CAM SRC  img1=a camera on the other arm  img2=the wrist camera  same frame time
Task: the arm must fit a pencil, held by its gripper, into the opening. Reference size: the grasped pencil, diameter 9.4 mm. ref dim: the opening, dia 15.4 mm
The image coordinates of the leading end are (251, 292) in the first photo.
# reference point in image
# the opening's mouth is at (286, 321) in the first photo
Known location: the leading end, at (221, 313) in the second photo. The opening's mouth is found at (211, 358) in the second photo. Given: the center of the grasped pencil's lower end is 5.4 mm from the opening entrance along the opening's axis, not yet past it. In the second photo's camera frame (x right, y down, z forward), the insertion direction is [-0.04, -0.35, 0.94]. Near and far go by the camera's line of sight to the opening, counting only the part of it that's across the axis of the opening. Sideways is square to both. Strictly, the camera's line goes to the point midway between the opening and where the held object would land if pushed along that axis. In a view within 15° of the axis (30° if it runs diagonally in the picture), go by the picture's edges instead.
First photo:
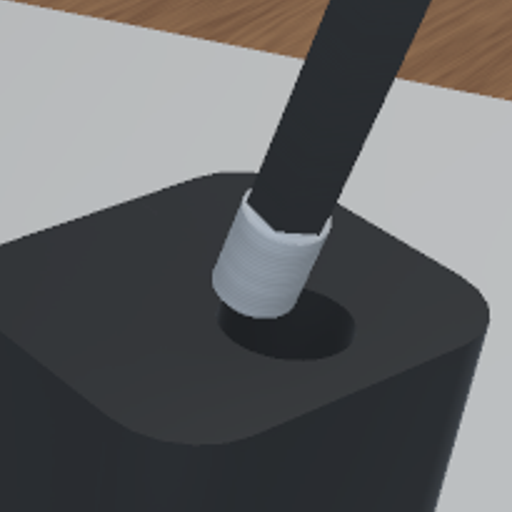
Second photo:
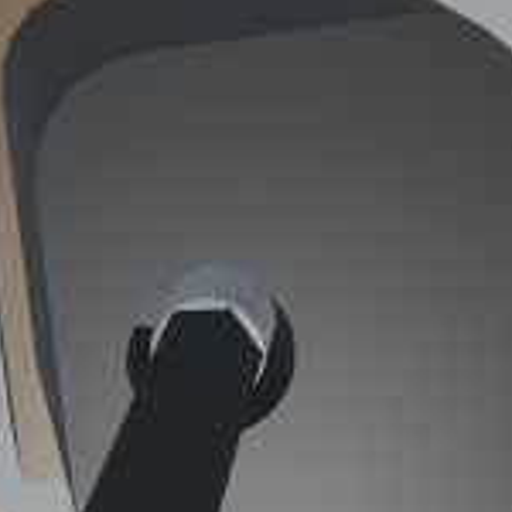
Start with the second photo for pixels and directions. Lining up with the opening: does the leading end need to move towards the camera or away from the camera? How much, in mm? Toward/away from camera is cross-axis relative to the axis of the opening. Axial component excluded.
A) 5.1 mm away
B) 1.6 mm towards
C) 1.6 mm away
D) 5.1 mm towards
A

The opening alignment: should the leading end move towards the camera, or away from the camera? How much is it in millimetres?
Away, 5.1 mm

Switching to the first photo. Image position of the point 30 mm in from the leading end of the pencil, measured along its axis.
(350, 69)

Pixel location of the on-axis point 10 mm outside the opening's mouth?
(301, 243)

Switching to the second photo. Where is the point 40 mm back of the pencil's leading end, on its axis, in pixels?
(163, 476)

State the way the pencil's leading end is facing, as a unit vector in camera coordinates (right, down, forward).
[0.22, -0.35, 0.91]

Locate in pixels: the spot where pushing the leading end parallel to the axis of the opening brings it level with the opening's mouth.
(212, 297)

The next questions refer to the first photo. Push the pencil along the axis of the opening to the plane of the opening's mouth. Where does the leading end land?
(244, 334)

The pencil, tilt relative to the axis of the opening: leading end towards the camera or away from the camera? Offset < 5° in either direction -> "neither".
Away
